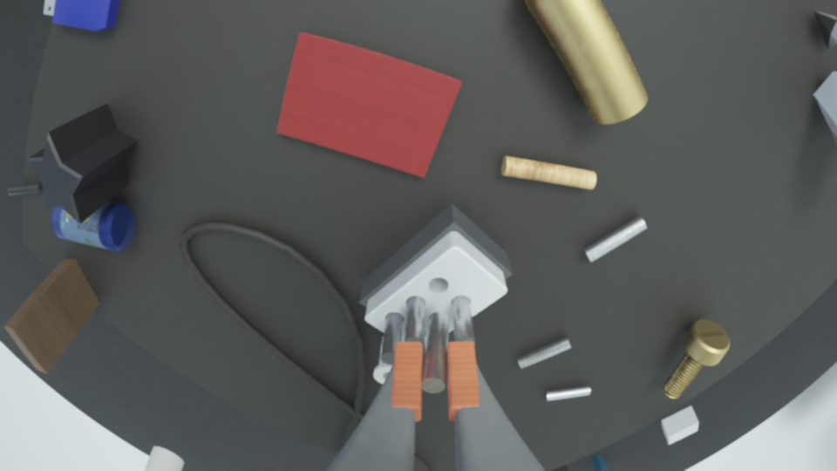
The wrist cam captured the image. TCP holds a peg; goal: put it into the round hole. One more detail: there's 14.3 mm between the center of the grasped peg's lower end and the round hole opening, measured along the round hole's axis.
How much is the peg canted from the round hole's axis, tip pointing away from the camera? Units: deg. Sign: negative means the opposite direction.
6
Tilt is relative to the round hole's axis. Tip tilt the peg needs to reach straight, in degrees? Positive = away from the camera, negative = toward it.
-6°
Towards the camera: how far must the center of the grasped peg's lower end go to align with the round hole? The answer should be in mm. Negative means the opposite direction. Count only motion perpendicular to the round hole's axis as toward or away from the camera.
4
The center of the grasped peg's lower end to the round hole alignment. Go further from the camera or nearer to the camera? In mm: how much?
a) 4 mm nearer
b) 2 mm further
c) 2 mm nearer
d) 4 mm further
a
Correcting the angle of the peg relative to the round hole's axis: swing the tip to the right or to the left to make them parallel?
Left
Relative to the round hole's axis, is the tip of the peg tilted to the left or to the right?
Right
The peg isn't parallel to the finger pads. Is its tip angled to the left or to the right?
Right
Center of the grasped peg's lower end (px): (439, 319)
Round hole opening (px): (438, 285)
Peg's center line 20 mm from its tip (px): (435, 360)
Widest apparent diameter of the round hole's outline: 20 px
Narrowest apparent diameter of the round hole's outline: 15 px
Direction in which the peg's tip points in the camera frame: [0.11, -0.45, 0.88]
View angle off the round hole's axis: 40°
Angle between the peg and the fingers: 7°
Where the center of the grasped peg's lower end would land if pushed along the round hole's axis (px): (438, 293)
